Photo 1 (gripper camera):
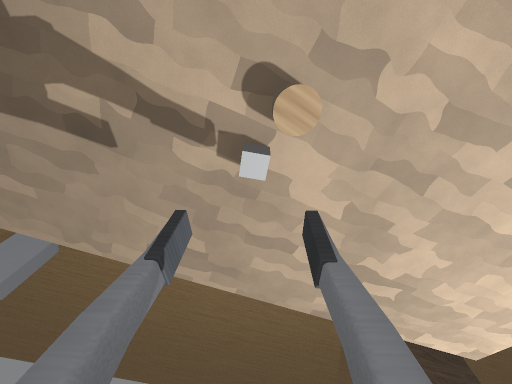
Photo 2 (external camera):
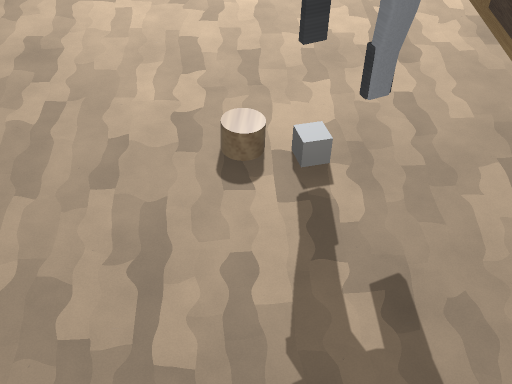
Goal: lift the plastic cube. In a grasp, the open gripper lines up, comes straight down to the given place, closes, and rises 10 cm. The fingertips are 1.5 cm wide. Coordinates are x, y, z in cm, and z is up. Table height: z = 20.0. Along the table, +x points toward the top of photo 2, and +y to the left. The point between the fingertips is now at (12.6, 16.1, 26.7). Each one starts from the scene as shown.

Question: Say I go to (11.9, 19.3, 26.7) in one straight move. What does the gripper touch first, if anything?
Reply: Nothing

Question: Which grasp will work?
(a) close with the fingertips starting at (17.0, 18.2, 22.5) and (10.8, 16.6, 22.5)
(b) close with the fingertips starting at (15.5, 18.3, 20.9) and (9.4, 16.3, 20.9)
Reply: (b)

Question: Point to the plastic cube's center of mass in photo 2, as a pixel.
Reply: (311, 144)
